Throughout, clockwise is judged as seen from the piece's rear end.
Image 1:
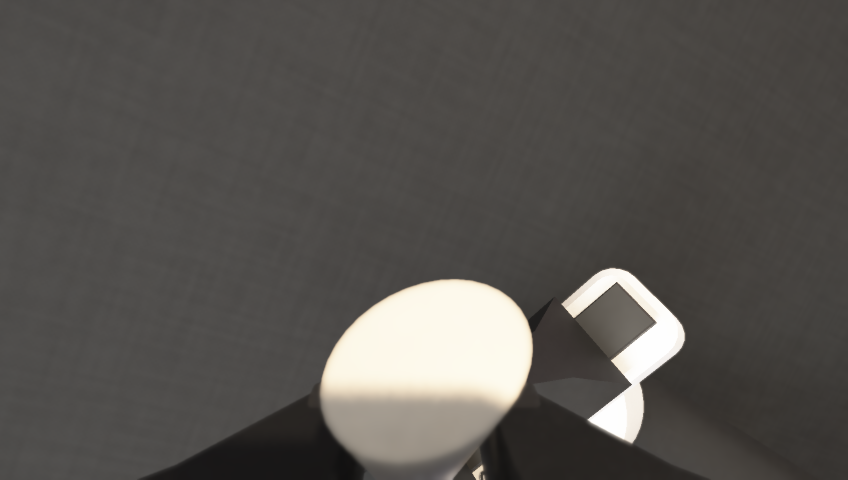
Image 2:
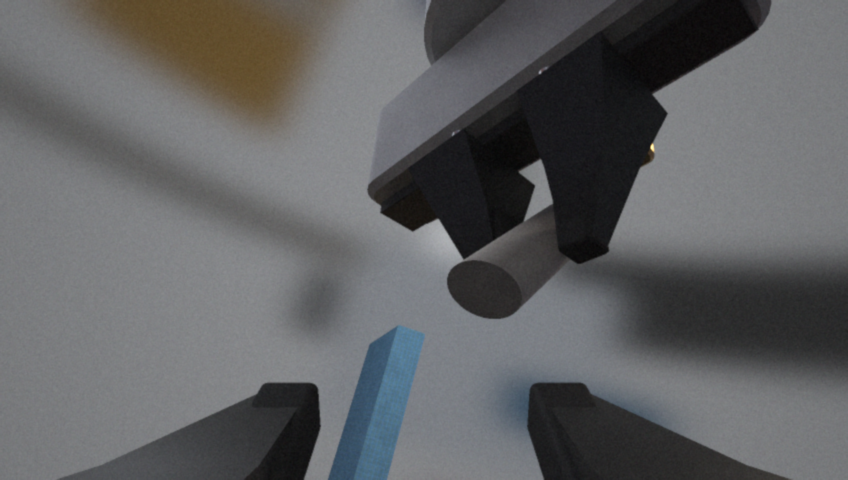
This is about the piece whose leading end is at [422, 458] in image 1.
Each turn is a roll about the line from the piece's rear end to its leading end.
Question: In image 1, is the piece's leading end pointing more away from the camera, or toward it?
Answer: away
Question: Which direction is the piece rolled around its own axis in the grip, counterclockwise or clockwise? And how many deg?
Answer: counterclockwise, 31 degrees
